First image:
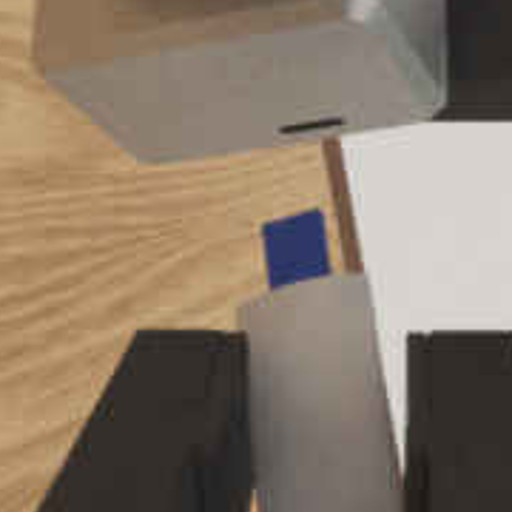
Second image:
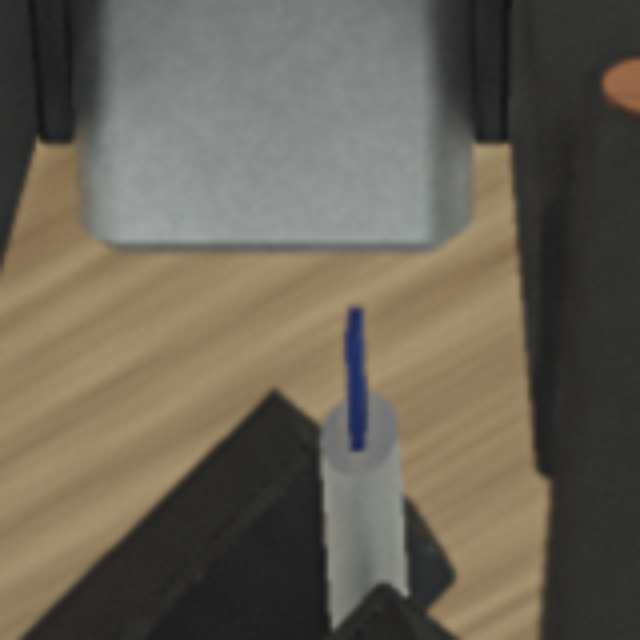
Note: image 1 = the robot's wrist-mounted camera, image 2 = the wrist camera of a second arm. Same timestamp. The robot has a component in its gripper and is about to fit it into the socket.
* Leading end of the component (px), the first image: x=291, y=217
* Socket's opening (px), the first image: x=312, y=125
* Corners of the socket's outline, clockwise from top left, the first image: x=278, y=127, x=340, y=117, x=346, y=124, x=284, y=134
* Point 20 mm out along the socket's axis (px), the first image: x=307, y=320
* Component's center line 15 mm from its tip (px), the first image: x=311, y=369
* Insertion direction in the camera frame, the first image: [0.00, -0.96, 0.29]
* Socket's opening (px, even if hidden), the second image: x=397, y=171
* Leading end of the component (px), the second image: x=353, y=321
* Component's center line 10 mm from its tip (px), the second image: x=361, y=467
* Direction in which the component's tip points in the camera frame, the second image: [-0.05, -0.99, -0.16]
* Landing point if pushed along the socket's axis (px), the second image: x=352, y=167
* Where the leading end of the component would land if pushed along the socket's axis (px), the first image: x=294, y=113

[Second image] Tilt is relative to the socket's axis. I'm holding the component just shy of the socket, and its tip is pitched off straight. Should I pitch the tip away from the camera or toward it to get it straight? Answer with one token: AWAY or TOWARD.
TOWARD

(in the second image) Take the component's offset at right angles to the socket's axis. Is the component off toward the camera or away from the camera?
away from the camera

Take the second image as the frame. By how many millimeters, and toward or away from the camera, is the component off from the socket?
0.6 mm away from the camera.

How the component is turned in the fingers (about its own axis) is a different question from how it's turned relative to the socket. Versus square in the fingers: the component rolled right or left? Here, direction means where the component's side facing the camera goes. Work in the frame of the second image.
Left

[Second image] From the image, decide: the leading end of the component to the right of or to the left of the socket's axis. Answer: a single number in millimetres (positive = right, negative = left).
-2.8

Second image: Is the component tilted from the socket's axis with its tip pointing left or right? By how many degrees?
Left, 3 deg

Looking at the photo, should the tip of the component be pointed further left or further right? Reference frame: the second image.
It should be pointed further right.

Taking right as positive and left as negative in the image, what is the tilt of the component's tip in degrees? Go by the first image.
-8°

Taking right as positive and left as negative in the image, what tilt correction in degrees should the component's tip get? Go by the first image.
8°
